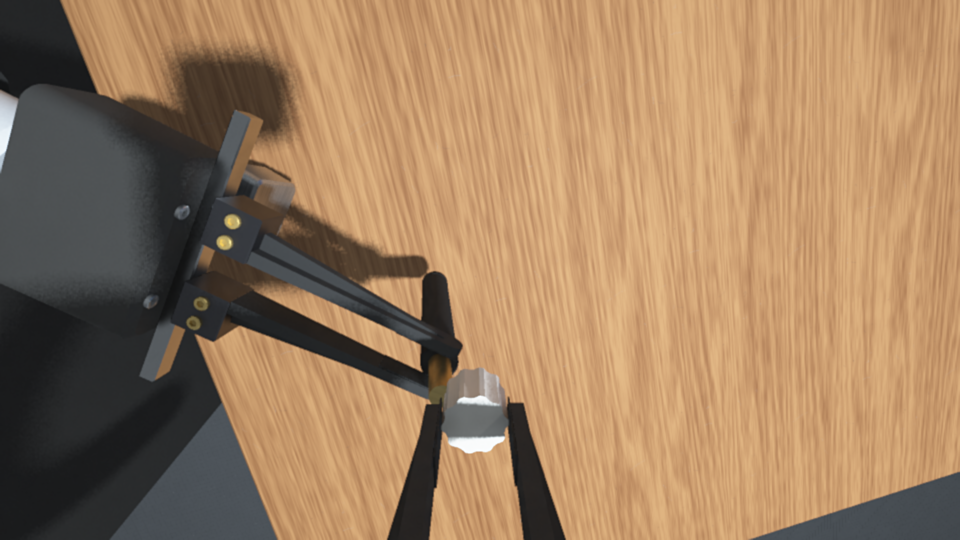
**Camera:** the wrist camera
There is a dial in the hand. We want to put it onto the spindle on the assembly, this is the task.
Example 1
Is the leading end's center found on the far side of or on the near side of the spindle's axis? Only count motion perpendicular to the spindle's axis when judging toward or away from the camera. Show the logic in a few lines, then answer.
Leading end at (474, 393), spindle at (441, 396)
Gap along the axis ≈ 6.4 mm
Pushed straight on, it lands at (472, 383)
Its miss has a component of 8.7 px to the near side
Scale that way ≈ 2.56 px/mm
Offset = 8.7 / 2.56 = 3.4 mm
Answer: Near side
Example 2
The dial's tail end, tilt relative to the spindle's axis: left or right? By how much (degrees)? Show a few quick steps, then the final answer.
Leading end at (474, 393)
10 mm back along its center line: (474, 412)
If it were straight, that would be at (478, 412)
The difference has a component of 3.3 px left
At about 3.28 px/mm, that's 3.3 / 3.28 = 1.0 mm
Its tail end leans asin(1.0 / 10) = 6° that way, so its leading end points right
Answer: Left, 6°
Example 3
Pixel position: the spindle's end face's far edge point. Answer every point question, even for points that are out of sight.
(442, 407)
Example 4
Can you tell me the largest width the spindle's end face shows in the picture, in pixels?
26 px
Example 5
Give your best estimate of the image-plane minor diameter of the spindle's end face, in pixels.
22 px
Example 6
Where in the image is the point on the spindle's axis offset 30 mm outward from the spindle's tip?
(445, 458)
